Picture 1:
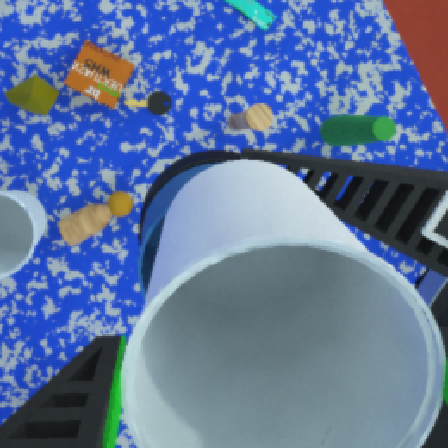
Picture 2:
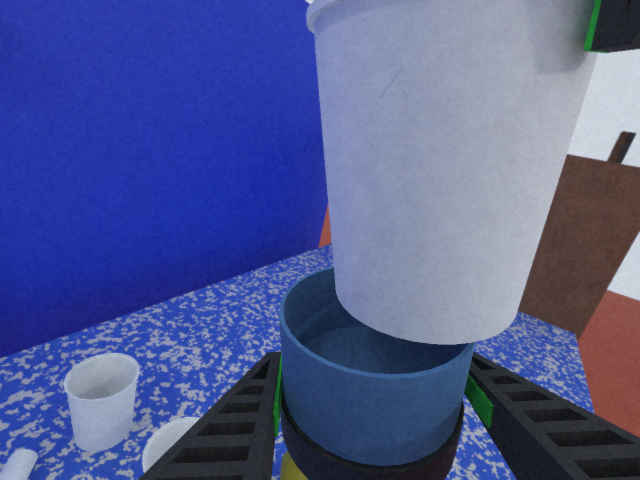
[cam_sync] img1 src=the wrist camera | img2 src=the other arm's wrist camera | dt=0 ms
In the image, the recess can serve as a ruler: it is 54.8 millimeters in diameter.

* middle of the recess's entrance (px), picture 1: [225, 270]
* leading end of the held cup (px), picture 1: [243, 238]
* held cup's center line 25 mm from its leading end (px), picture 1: [253, 275]
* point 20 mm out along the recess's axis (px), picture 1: [232, 299]
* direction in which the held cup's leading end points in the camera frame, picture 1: [-0.02, -0.26, 0.97]
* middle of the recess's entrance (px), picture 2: [373, 305]
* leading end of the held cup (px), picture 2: [419, 288]
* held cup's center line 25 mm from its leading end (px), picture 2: [426, 209]
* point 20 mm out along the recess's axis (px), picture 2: [377, 245]
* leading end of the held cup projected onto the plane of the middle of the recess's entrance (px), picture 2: [417, 302]
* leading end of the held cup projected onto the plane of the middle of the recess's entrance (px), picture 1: [242, 232]
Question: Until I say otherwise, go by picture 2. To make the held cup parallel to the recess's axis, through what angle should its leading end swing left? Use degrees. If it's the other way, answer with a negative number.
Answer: 2.0
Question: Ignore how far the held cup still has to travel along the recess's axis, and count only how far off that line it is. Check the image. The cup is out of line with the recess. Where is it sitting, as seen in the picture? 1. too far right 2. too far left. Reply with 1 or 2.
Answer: 1
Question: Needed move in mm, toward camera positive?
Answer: 5.6 mm
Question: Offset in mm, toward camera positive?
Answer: -5.6 mm
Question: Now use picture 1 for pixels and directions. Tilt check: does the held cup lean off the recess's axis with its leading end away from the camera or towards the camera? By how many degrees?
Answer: 1.3° towards
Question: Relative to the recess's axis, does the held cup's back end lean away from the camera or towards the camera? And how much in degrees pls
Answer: 1.3° away
